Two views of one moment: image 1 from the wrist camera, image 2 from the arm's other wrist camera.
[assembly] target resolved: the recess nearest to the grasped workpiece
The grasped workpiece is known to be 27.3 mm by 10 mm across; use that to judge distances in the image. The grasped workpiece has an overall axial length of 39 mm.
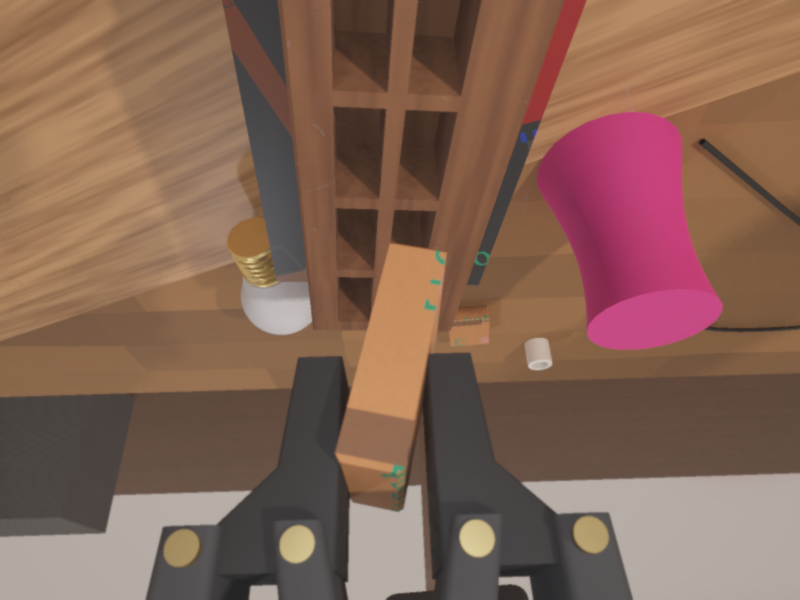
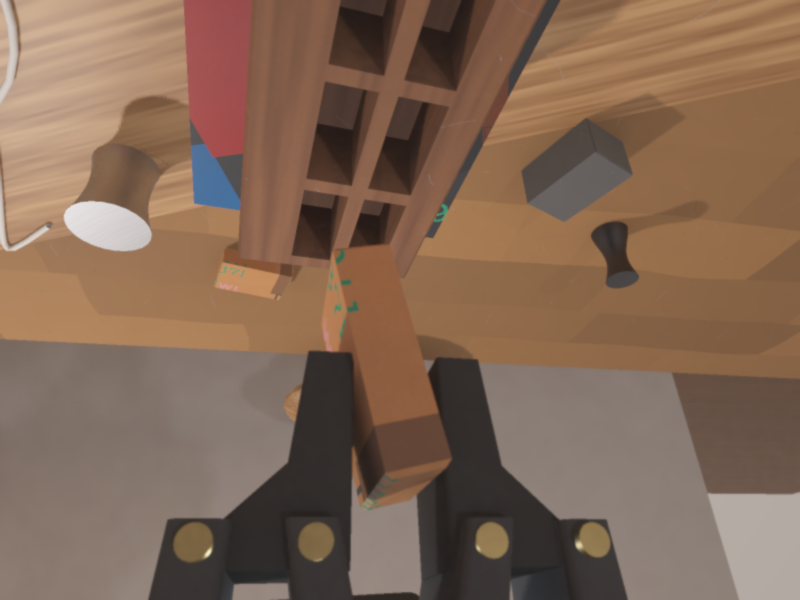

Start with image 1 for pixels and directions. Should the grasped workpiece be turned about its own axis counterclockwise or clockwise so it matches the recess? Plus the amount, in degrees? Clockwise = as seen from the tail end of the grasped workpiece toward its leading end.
Clockwise, 5°
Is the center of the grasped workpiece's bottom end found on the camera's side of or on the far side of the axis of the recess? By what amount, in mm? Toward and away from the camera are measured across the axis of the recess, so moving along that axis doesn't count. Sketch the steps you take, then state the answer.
Image 1: leading end at x=416, y=287, recess at x=423, y=159
Image 2: leading end at x=351, y=284, recess at x=339, y=139
Let g be the gap along the axis, d the offset away from image 1's camera, and s the offset to the right in image 1
s ≈ -3.1 mm
In image 1 it looks 23.8 mm out along the axis: 0.72 g + 0.7 d + 0.01 s = 23.8
In image 2 it looks 26.6 mm out along the axis: 0.69 g - 0.72 d = 26.6
Solving: g = 35.7 mm, d = -2.7 mm
So: Camera's side, 2.7 mm
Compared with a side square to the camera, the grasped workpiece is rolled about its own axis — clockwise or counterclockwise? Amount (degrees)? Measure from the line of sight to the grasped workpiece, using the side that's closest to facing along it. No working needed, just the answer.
Counterclockwise, 5°
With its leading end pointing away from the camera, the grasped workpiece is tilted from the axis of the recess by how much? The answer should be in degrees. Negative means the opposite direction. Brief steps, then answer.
If it were straight, the grasped workpiece would be seen about 58° from end-on
It's seen about 57° from end-on
Its tail end leans 58 - 57 = 1° towards the camera, so its leading end points away from the camera
So: 1
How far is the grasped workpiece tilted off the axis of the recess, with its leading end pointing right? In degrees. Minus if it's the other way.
13
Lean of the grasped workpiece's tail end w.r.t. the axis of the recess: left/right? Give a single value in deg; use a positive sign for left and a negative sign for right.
13
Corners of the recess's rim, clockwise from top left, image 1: x=405, y=109, x=457, y=112, x=438, y=200, x=395, y=199
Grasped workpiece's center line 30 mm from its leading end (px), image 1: x=384, y=434
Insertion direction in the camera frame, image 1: [-0.03, -0.86, 0.51]
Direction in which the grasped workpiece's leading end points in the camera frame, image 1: [0.20, -0.83, 0.52]
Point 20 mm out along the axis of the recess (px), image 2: x=337, y=210
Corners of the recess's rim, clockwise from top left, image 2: x=324, y=81, x=379, y=92, x=351, y=186, x=306, y=178
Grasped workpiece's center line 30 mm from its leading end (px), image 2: x=388, y=436
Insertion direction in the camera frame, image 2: [-0.03, -0.86, 0.51]
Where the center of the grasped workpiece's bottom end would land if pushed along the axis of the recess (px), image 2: x=353, y=148
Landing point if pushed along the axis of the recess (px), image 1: x=409, y=152
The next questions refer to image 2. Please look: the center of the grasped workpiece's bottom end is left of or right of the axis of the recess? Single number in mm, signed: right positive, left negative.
3.0
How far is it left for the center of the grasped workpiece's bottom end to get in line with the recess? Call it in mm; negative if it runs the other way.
3.0
